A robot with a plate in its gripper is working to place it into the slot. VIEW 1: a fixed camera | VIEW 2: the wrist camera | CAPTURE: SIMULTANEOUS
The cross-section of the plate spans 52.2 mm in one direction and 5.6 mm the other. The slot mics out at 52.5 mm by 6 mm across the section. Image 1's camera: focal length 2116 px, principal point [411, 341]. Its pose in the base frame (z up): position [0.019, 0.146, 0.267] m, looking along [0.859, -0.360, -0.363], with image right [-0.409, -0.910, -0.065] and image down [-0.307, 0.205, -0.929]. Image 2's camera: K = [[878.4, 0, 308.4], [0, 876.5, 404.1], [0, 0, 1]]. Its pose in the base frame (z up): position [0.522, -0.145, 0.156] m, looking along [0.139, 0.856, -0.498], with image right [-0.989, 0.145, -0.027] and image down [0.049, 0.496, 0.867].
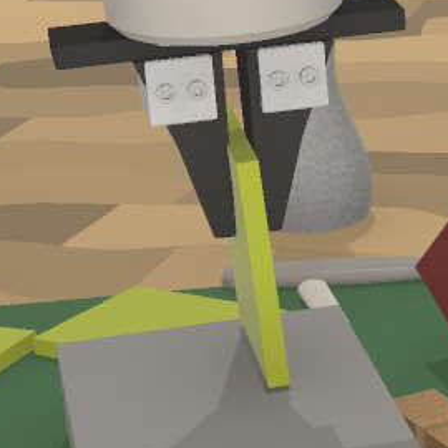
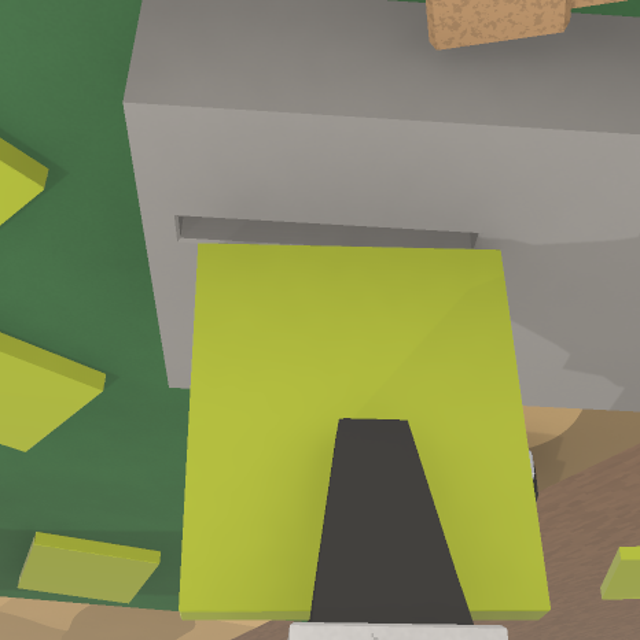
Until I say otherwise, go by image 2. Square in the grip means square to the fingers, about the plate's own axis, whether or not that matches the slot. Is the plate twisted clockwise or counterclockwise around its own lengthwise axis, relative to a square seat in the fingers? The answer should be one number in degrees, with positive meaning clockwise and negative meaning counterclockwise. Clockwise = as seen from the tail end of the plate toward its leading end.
0

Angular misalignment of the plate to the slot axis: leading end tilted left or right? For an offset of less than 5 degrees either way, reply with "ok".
ok

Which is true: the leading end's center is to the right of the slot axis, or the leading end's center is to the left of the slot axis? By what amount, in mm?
4 mm right

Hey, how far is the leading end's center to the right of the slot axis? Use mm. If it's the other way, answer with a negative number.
4

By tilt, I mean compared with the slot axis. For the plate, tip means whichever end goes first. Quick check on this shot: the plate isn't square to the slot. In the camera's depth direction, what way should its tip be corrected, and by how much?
Away from the camera, 3°

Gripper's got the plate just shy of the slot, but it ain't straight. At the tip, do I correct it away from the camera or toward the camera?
Away
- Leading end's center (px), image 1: [263, 348]
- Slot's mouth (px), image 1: [263, 356]
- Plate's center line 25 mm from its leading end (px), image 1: [251, 265]
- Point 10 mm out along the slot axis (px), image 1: [259, 322]
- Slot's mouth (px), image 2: [328, 237]
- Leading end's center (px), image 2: [349, 255]
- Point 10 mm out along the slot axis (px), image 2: [327, 282]
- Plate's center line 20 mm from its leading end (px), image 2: [353, 354]
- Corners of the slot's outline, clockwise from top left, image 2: [177, 217], [479, 235], [471, 257], [180, 240]
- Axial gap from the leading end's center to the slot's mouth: 4 mm
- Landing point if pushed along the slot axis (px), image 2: [349, 239]
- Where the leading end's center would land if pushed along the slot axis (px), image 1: [265, 361]

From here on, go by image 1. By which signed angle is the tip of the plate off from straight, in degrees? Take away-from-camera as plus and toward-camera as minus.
+3°

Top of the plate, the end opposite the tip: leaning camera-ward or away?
Camera-ward
